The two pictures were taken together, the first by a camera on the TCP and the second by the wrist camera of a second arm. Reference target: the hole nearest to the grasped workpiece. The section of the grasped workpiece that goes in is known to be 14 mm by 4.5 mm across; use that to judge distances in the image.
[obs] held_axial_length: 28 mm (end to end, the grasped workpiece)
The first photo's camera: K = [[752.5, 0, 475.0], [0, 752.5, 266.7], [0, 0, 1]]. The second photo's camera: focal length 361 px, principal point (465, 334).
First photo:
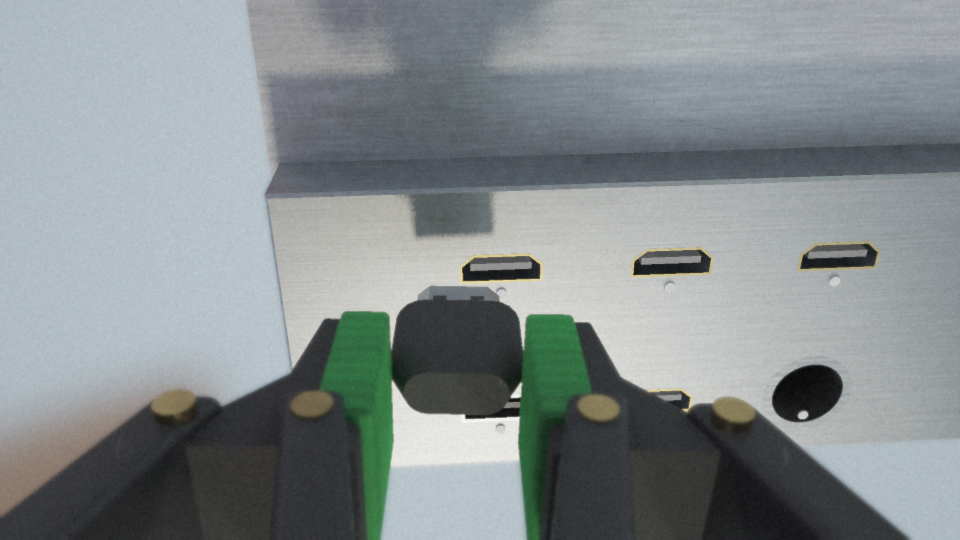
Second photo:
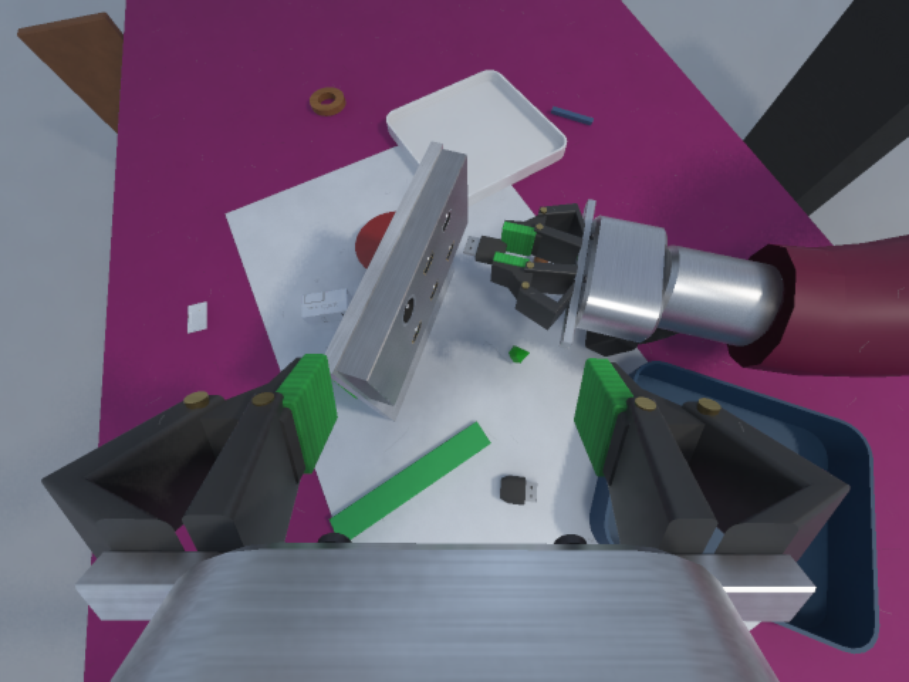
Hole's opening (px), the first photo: (501, 268)
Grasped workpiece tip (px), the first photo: (458, 296)
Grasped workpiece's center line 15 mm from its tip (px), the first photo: (457, 344)
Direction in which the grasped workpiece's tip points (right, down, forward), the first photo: [-0.01, -0.46, 0.89]
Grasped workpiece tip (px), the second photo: (465, 245)
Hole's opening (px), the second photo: (450, 252)
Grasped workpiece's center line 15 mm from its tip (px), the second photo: (486, 249)
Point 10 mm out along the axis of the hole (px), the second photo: (463, 255)
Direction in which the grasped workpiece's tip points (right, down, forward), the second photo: [-0.96, -0.24, 0.12]
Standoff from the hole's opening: 8.9 mm
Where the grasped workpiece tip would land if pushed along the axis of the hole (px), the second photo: (453, 242)
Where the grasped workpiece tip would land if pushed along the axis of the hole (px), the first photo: (456, 273)
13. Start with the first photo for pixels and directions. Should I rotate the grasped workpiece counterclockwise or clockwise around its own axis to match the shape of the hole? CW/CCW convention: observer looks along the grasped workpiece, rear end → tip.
Counterclockwise
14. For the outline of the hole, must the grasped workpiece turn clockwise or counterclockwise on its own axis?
Counterclockwise
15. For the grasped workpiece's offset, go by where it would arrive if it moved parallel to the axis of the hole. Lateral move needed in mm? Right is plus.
8.2 mm
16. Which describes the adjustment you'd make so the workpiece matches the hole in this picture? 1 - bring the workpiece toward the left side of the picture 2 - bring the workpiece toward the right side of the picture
2
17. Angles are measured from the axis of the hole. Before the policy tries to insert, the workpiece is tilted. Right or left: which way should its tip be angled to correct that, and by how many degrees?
Left, 3 degrees
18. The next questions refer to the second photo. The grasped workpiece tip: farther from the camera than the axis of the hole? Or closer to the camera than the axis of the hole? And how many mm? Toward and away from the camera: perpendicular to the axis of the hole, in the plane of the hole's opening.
4.1 mm farther
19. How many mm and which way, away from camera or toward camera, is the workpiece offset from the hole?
4.1 mm away from the camera.
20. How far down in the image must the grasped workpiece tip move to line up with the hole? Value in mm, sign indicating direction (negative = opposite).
7.1
